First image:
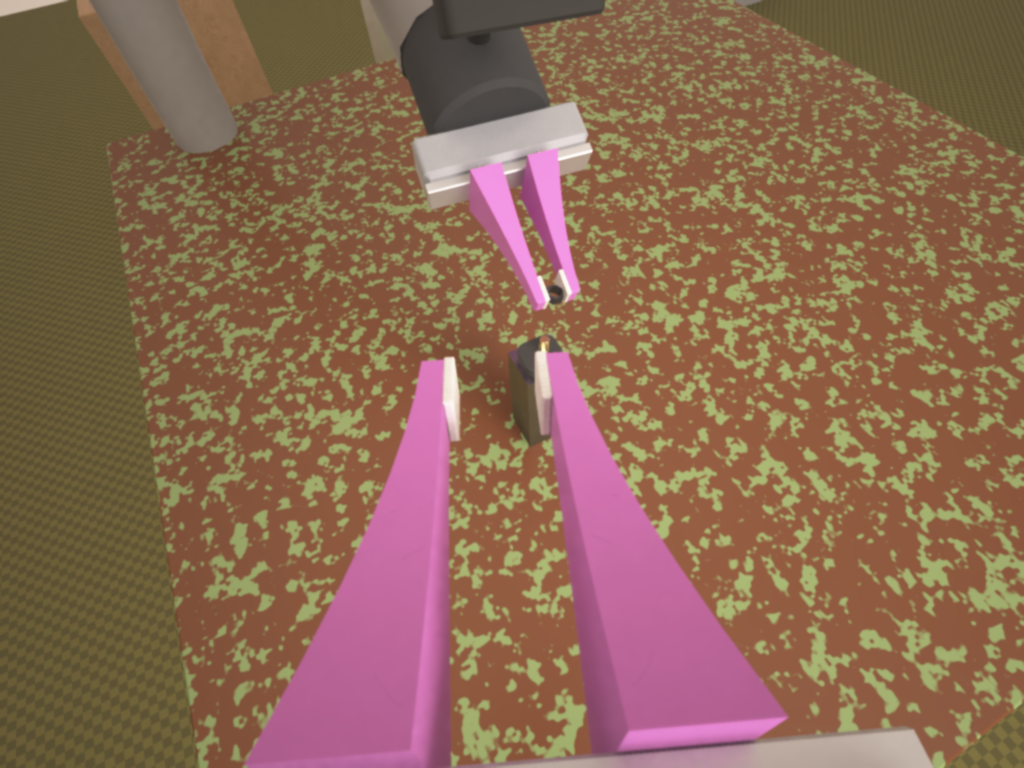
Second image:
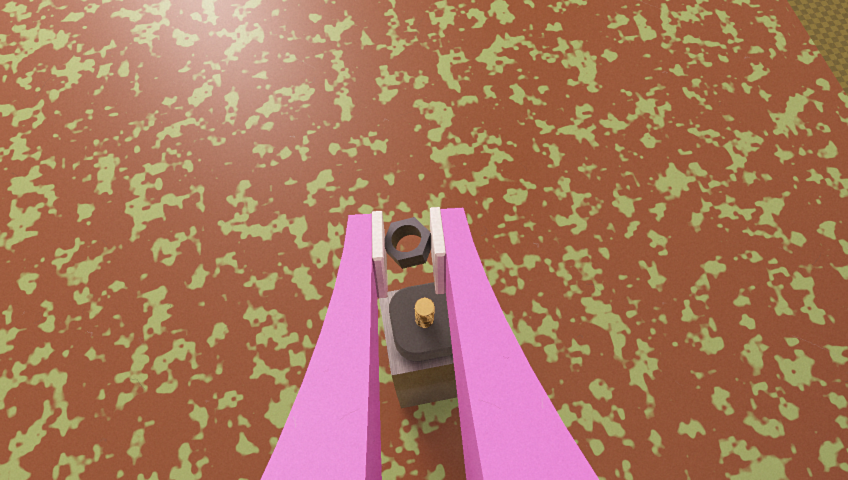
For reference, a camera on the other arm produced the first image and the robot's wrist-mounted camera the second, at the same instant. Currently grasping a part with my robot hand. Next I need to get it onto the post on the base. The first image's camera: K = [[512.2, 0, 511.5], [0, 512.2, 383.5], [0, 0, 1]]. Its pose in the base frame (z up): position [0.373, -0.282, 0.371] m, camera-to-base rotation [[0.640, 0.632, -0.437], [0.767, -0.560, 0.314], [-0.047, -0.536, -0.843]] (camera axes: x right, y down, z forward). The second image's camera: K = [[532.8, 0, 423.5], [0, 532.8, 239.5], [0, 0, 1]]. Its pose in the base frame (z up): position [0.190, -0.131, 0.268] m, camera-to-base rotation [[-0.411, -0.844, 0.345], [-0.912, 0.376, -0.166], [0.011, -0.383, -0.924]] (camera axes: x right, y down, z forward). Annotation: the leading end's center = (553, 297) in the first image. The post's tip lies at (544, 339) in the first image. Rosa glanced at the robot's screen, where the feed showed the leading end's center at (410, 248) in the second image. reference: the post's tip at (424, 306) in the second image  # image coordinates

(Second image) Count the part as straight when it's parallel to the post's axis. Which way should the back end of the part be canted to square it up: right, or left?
It should be canted right.
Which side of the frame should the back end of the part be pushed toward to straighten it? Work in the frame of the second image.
Right
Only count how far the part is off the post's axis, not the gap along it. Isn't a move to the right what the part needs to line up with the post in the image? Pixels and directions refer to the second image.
Yes
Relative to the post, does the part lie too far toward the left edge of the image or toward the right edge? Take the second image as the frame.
It lies too far toward the left edge.
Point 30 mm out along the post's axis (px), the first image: (546, 310)
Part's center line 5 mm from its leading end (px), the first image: (555, 291)
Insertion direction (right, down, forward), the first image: [0.01, 0.48, 0.88]
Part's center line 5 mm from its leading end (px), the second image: (406, 238)
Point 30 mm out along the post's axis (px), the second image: (424, 265)
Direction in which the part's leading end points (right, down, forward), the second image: [0.17, 0.44, 0.88]
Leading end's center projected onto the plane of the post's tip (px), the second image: (414, 306)
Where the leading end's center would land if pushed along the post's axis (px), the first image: (549, 337)
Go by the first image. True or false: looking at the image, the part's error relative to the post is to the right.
True
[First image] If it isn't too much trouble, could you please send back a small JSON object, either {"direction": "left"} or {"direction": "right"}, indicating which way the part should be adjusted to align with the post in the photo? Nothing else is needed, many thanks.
{"direction": "left"}
